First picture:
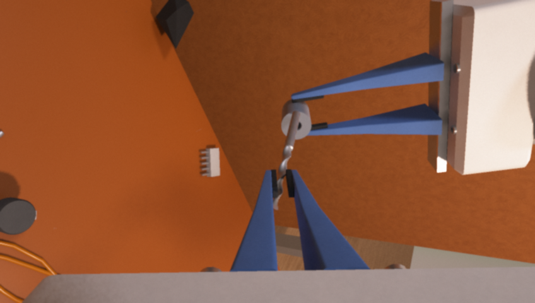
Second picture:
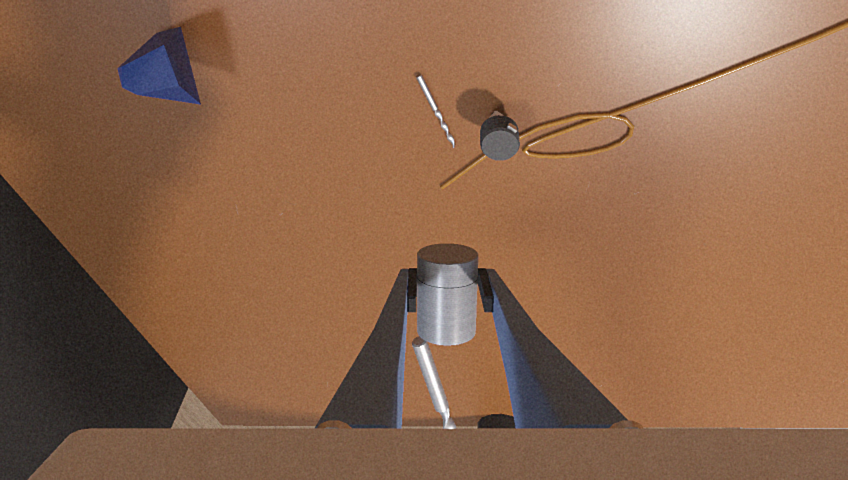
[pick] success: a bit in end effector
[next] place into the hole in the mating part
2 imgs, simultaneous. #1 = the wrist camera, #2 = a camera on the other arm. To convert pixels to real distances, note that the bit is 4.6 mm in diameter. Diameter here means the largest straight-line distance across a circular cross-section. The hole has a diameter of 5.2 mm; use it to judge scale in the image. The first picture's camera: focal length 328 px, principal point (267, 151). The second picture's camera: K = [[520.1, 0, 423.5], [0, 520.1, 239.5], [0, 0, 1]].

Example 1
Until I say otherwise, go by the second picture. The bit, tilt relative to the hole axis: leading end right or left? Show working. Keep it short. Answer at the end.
Leading end at (418, 340)
30 mm back along its center line: (442, 409)
If it were straight, that would be at (418, 427)
The difference has a component of 23.9 px right
At about 3.19 px/mm, that's 23.9 / 3.19 = 7.5 mm
Its back end leans asin(7.5 / 30) = 14° that way, so its leading end points left
Final answer: left
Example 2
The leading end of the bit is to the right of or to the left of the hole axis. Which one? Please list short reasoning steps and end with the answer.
Leading end at (418, 340), hole at (446, 330)
Gap along the axis ≈ 2.5 mm
Pushed straight in, it lands at (418, 332)
Its miss has a component of 27.4 px left
Scale that way ≈ 3.45 px/mm
Offset = 27.4 / 3.45 = 7.9 mm
Final answer: left
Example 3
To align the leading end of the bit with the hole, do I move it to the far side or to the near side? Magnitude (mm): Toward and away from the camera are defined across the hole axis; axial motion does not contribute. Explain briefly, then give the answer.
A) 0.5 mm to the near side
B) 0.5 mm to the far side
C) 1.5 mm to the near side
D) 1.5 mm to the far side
The second picture: leading end at (418, 340), hole at (446, 330)
The first picture: leading end at (296, 113), hole at (296, 125)
Let g be the gap along the axis, d the offset away from the second picture's camera, and s the offset to the right in the second picture
s ≈ -7.9 mm
In the second picture it looks 3.0 mm out along the axis: 0.88 g - 0.47 d - 0.01 s = 3.0
In the first picture it looks 0.5 mm across the axis (right is positive): -0.99 d + 0.12 s = 0.5
Solving: g = 2.5 mm, d = -1.5 mm
Final answer: D
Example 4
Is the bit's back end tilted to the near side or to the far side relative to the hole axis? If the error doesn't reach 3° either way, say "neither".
far side
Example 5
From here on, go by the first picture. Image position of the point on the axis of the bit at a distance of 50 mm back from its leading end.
(280, 181)
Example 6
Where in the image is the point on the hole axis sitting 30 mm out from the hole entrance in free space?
(297, 149)
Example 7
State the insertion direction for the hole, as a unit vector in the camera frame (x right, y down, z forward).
[0.06, -0.44, 0.89]
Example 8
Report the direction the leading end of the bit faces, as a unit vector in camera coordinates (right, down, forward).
[0.21, -0.68, 0.71]
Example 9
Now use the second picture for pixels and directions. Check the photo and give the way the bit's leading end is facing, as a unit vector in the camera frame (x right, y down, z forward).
[-0.25, -0.83, -0.49]
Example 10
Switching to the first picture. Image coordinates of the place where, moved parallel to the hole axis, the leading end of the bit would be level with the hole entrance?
(296, 112)
